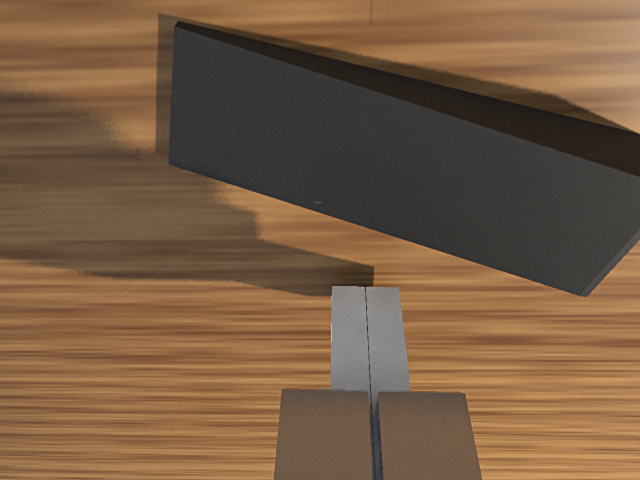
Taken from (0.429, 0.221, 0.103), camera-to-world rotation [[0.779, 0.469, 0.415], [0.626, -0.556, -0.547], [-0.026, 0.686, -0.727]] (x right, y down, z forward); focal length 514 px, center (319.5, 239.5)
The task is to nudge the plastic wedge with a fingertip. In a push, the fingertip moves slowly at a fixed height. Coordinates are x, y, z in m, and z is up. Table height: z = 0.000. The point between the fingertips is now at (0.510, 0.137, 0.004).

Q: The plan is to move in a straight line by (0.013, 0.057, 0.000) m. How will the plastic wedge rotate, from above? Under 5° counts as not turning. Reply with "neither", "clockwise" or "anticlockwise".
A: anticlockwise
